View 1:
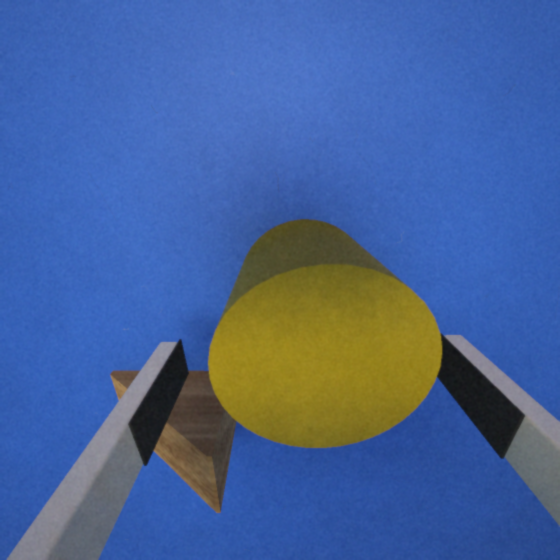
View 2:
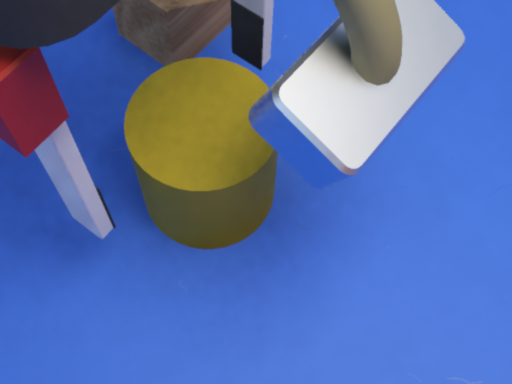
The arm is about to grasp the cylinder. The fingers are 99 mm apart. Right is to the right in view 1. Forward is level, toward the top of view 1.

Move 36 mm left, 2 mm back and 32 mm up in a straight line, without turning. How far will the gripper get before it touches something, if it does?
About 27 mm
